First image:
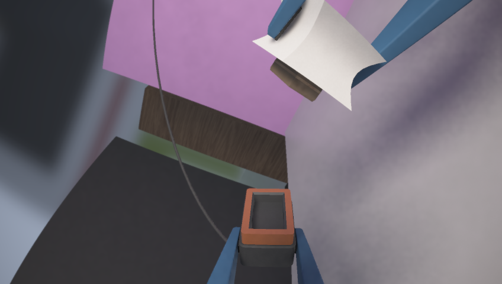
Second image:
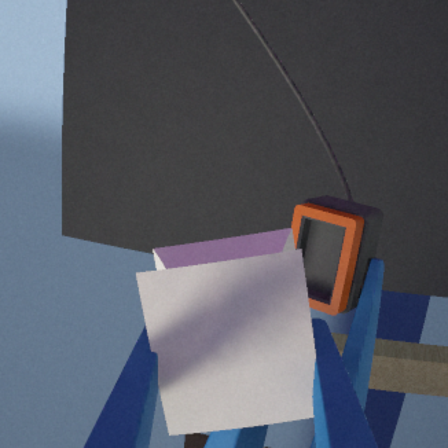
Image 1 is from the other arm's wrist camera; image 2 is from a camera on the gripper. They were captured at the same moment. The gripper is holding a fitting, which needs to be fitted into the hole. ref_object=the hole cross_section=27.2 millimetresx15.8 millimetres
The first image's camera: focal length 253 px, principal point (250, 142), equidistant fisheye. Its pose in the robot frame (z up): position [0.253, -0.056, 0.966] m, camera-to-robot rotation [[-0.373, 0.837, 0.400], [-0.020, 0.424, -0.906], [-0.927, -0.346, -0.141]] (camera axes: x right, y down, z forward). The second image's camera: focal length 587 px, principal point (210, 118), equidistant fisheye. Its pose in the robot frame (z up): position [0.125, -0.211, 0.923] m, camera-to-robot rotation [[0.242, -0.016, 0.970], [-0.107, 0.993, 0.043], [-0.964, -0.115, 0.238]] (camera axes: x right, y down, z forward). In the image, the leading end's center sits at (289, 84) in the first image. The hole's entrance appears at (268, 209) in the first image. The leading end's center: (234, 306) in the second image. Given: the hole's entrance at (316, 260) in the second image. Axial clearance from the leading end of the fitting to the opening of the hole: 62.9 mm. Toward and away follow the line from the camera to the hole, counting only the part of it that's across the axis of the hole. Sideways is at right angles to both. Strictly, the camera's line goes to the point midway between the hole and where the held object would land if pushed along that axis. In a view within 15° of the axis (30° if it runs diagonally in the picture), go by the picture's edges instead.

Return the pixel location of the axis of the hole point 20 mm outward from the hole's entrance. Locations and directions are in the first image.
(268, 176)
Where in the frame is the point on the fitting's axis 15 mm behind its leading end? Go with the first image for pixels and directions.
(310, 54)
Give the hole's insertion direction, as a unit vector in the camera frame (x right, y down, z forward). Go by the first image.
[0.02, 0.91, 0.42]
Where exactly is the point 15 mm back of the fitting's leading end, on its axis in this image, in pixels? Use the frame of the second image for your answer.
(233, 325)
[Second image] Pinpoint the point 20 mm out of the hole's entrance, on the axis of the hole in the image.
(288, 270)
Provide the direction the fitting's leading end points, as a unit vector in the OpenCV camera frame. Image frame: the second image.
[0.06, 0.00, 1.00]
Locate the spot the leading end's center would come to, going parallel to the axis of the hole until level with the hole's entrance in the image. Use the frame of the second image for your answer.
(337, 263)
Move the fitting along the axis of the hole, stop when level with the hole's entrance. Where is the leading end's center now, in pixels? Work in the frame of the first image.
(284, 207)
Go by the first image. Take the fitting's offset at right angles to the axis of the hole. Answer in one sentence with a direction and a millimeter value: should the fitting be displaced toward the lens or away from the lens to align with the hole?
It should be displaced 1.5 mm toward the lens.
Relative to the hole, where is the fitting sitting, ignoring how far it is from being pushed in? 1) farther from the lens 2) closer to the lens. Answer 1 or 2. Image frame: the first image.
1
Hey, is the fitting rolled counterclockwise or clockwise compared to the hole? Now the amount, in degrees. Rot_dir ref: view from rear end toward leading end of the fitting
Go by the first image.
19° counterclockwise
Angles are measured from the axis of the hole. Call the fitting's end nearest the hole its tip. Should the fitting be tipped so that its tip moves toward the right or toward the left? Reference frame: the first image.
Its tip should move toward the right.
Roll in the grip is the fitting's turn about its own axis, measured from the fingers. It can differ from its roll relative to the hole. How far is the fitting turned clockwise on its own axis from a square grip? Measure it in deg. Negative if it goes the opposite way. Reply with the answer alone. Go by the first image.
-10
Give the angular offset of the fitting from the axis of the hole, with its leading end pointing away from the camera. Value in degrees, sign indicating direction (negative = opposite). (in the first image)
-6
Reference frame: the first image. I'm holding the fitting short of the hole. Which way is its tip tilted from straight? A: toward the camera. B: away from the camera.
A
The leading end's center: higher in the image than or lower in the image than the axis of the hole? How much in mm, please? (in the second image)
4.0 mm lower
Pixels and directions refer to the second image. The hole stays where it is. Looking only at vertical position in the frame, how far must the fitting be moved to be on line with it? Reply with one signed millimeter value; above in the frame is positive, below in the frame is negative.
+4.0 mm
